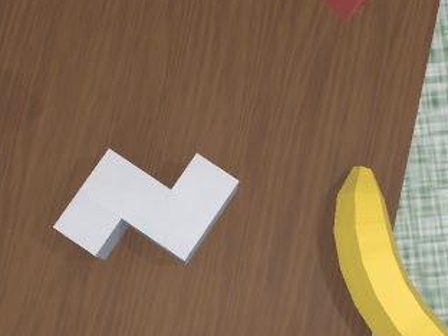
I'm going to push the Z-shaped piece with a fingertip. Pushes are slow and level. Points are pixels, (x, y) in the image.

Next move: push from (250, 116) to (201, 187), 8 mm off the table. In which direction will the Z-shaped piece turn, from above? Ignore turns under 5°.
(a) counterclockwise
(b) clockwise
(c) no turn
b
